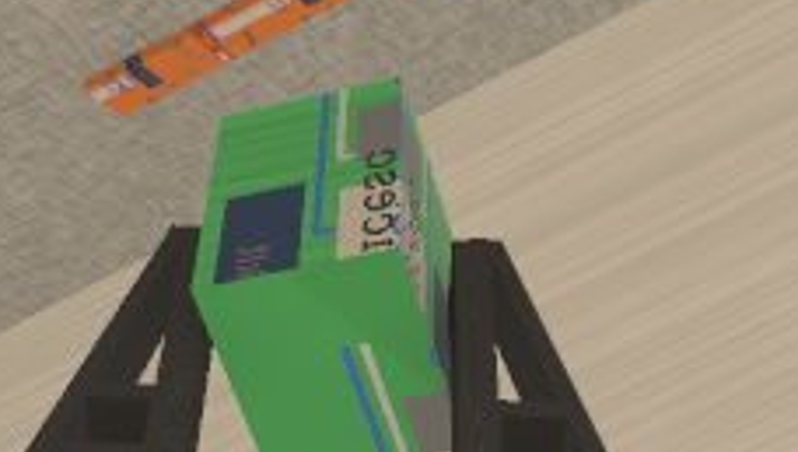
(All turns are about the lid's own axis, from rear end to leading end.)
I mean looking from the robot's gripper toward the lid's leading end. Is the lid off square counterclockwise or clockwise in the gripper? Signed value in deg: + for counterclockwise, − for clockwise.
+18

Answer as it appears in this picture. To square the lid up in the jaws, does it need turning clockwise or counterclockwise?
Clockwise

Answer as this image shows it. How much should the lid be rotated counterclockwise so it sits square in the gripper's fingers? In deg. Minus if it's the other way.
-18

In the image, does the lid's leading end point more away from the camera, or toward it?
Away
